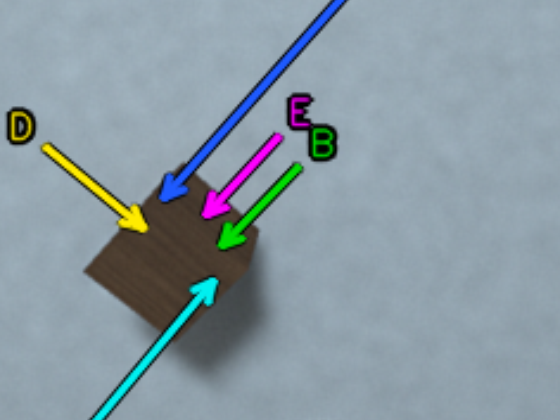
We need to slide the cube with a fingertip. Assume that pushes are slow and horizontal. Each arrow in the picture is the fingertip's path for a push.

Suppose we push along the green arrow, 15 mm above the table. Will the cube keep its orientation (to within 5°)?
No
